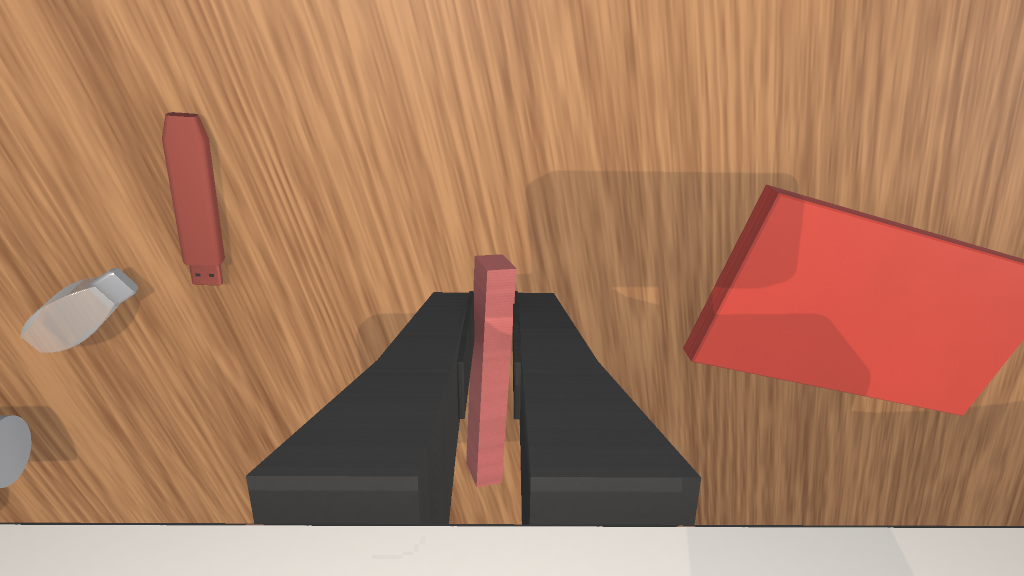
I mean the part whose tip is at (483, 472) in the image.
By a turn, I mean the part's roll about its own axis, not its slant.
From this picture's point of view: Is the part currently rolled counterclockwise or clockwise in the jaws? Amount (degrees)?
Counterclockwise, 19°
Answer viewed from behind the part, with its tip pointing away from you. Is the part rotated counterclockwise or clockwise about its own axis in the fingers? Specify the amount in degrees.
Counterclockwise, 19°
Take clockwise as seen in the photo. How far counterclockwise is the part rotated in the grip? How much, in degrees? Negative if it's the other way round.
19
